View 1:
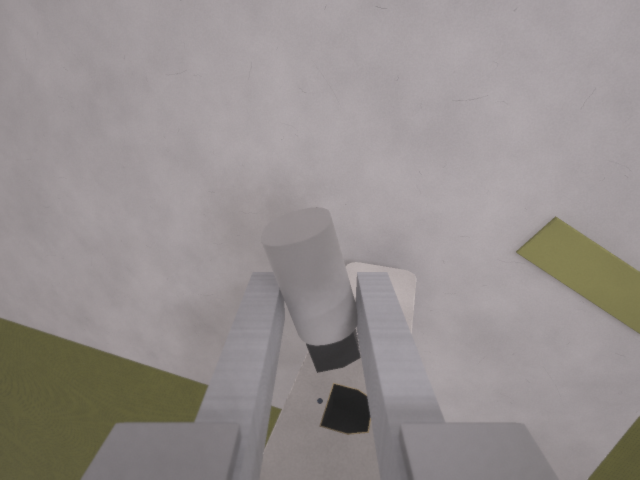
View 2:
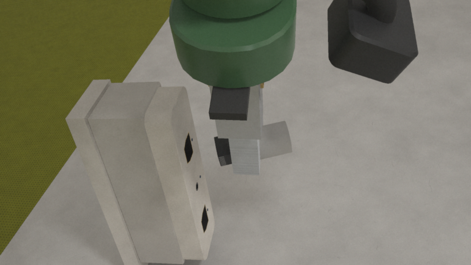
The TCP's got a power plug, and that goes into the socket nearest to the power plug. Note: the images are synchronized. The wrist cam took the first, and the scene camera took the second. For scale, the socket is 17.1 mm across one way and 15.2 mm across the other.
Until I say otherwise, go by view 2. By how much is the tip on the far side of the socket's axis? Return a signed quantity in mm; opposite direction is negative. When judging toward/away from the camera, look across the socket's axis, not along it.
+11

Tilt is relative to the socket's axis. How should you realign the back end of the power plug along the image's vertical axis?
Tilt it down

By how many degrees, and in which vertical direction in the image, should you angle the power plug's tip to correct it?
13.0° up

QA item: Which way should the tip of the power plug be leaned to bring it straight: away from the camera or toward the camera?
The tip should be leaned 9.4° away from the camera.

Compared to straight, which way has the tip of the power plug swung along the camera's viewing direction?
Toward the camera

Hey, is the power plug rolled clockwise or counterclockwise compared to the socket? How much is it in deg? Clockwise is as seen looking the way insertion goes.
counterclockwise, 17.5°
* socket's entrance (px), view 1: (348, 409)
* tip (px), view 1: (337, 349)
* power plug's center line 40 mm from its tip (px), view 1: (305, 253)
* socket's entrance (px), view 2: (188, 149)
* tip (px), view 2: (217, 152)
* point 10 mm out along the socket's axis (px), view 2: (202, 149)
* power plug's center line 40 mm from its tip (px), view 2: (274, 139)
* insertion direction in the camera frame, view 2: [-0.98, 0.01, 0.19]
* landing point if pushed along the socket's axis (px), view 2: (192, 152)
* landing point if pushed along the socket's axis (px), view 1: (336, 384)

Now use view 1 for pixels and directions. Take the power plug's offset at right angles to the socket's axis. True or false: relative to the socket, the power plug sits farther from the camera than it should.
True

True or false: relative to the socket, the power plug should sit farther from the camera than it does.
False
